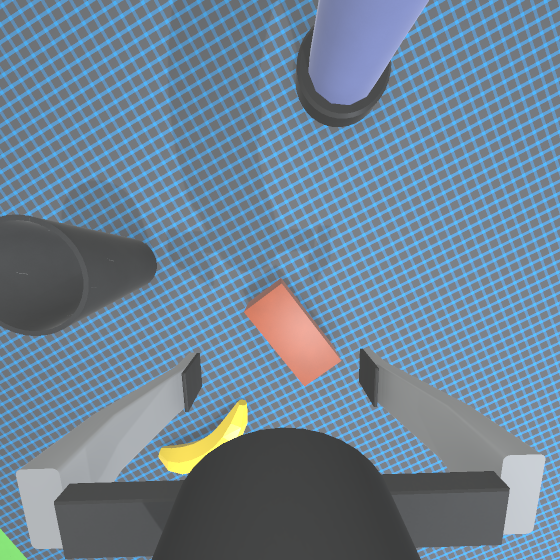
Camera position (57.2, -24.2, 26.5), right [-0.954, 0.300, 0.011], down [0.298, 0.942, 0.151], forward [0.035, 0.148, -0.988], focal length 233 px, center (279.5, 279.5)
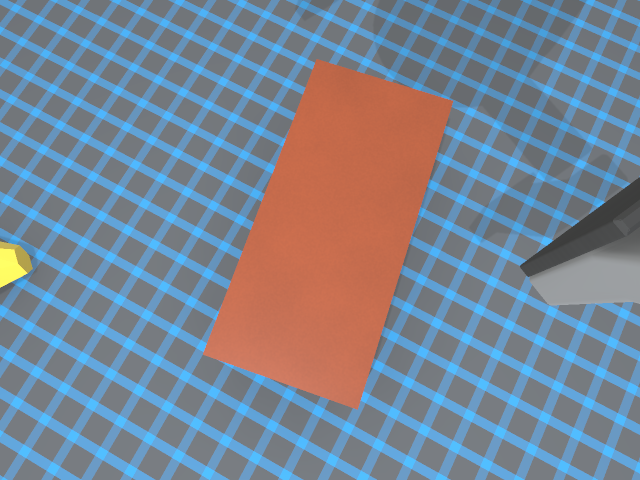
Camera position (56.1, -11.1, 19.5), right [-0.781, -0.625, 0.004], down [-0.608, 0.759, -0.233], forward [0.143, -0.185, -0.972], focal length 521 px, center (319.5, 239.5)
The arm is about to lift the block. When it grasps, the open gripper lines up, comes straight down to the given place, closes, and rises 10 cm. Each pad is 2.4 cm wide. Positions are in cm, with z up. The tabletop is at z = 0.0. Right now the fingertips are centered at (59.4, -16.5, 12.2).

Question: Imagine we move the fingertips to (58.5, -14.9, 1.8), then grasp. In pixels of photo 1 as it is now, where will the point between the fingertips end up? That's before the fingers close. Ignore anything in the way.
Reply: (291, 328)

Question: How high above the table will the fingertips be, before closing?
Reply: 1.8 cm

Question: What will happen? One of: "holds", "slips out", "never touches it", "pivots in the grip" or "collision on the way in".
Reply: holds
